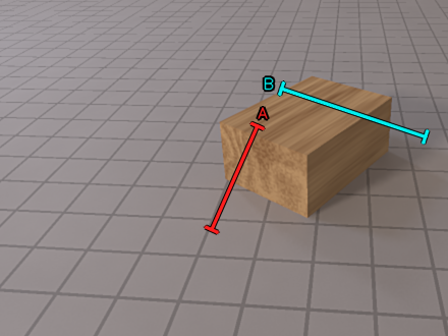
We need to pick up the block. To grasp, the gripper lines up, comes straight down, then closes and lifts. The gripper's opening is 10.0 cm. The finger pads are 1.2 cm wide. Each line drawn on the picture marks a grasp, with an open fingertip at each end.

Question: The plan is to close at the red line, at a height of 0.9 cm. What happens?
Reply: It slips out as the fingers close.
